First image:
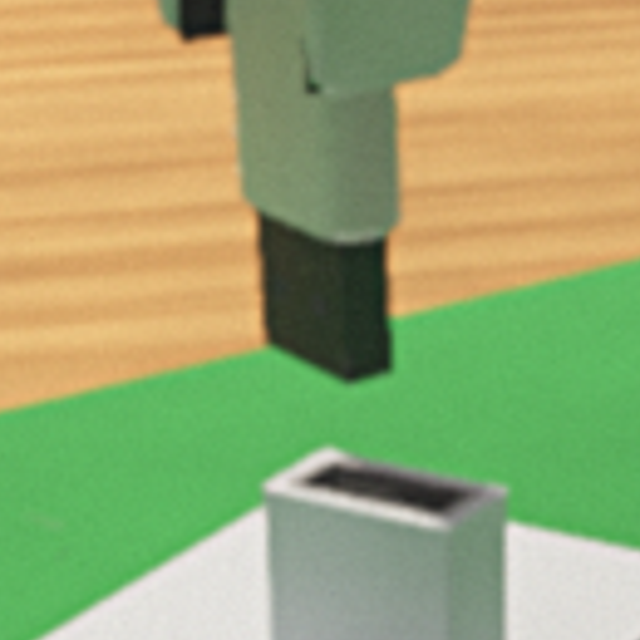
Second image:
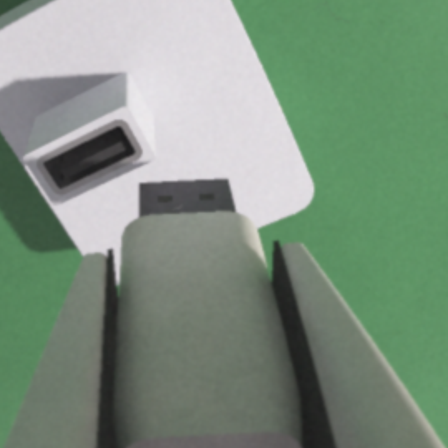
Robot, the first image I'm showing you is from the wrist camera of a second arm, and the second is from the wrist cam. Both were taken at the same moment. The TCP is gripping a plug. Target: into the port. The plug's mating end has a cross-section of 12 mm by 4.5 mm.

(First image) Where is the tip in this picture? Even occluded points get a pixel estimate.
[328, 359]
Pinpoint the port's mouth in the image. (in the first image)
[385, 488]
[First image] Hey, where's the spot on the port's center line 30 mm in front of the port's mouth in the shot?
[377, 98]
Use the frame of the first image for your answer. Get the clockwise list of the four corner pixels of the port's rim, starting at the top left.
[298, 483], [333, 462], [473, 493], [439, 515]
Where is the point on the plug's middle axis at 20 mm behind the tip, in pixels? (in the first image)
[314, 109]
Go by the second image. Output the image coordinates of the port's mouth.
[89, 157]
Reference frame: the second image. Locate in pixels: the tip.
[184, 194]
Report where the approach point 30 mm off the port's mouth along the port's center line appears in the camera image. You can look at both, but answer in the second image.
[74, 276]
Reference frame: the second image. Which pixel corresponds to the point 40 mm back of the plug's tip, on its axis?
[205, 389]
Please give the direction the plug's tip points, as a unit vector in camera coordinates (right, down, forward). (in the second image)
[0.03, -0.62, 0.78]
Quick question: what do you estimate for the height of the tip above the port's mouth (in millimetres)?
5.9 mm
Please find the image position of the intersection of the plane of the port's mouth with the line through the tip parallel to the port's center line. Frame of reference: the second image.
[182, 175]
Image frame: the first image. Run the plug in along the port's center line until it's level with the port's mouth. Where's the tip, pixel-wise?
[330, 429]
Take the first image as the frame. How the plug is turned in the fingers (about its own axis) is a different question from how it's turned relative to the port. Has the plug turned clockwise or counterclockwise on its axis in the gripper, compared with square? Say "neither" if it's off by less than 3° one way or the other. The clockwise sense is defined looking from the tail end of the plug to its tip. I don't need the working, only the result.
neither
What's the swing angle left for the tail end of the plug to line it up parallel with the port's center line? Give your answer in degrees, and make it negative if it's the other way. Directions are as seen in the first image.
-1
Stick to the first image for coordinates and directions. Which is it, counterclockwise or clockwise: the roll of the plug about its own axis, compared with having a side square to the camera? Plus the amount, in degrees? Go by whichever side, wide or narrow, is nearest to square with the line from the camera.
counterclockwise, 33°
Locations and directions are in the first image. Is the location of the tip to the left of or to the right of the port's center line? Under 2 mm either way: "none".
left
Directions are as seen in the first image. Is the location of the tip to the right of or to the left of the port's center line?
left
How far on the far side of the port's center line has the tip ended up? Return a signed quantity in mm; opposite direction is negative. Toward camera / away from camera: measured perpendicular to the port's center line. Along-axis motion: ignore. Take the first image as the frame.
12.6
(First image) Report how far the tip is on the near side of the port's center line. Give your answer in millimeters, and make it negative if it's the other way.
-12.6
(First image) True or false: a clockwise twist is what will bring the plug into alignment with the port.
False
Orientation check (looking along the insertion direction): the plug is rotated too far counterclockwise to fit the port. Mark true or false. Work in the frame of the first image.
False
